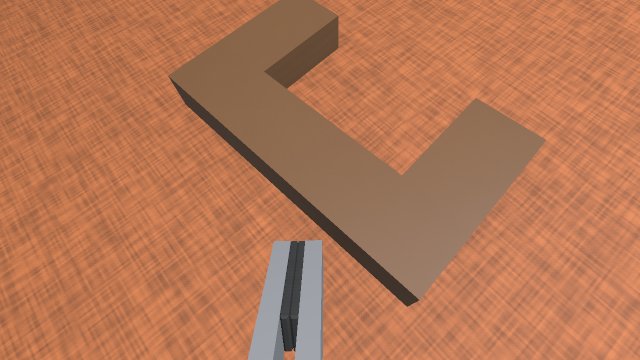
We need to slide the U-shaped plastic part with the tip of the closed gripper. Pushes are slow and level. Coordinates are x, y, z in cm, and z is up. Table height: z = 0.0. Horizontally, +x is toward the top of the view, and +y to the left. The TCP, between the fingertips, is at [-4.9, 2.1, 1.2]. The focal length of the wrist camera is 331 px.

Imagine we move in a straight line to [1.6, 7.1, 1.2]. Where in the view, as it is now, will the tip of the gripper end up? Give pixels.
[179, 94]

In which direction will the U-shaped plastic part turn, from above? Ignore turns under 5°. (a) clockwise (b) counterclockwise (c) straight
c
